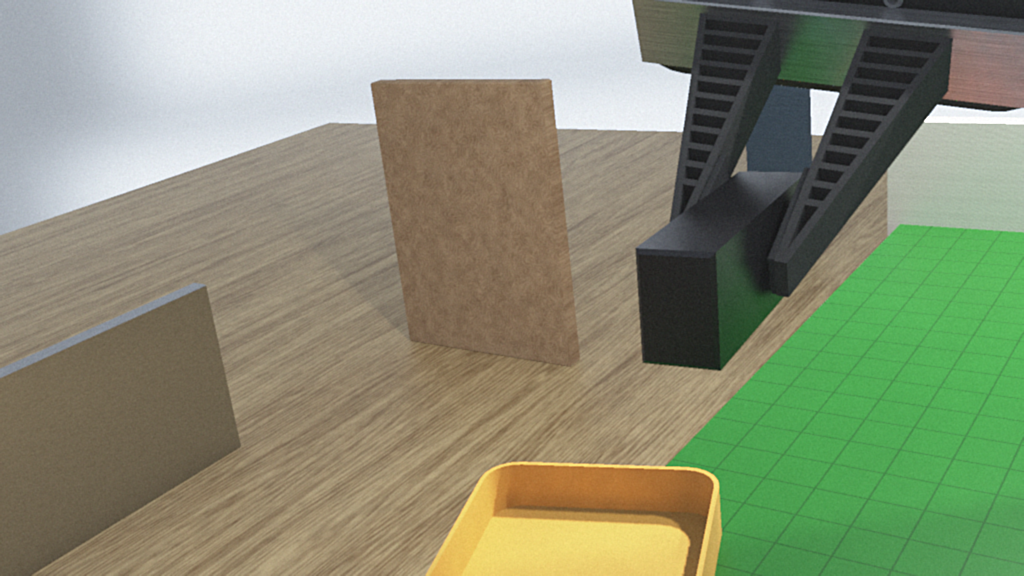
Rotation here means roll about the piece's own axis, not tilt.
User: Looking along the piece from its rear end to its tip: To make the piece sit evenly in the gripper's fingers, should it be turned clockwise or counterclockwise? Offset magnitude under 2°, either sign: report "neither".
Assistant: counterclockwise
